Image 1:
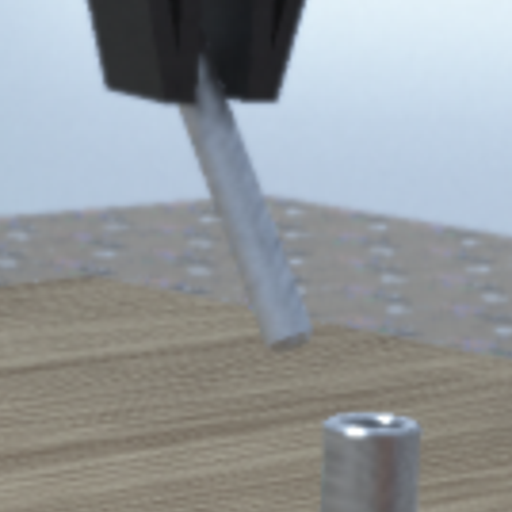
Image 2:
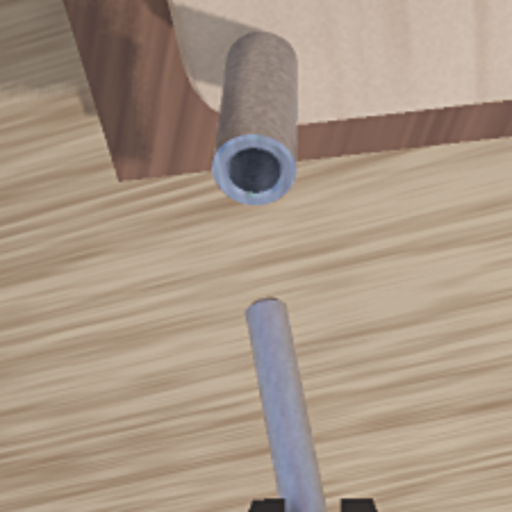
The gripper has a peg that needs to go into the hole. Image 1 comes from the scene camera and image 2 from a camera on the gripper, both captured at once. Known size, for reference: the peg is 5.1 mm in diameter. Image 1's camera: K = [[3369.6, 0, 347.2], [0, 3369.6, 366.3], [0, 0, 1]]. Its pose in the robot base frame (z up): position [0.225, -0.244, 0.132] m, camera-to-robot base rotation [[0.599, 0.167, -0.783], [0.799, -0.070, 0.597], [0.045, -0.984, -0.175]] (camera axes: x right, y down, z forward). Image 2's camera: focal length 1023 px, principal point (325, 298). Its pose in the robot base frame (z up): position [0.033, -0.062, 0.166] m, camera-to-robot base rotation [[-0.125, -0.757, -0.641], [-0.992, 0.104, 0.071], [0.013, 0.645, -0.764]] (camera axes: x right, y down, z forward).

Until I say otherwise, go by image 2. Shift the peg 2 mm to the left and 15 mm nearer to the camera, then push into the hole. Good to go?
No. Swing the peg's tail end 13 deg to the left and 26 deg nearer to the camera, pivoting on its tip. Then make that move, and guide it straight in.
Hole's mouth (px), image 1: (372, 421)
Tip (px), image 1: (292, 347)
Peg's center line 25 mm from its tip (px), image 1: (208, 119)
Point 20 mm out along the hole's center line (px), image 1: (382, 217)
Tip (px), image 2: (264, 303)
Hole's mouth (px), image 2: (254, 173)
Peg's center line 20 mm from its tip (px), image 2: (295, 466)
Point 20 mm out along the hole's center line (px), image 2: (245, 286)
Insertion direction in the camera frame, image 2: [-0.01, -0.64, 0.76]
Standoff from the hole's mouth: 5 mm
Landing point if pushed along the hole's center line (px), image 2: (265, 278)
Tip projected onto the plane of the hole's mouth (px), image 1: (290, 393)
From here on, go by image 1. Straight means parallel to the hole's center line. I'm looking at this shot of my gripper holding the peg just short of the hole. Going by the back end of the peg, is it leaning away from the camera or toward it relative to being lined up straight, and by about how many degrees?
Away from the camera, 19°
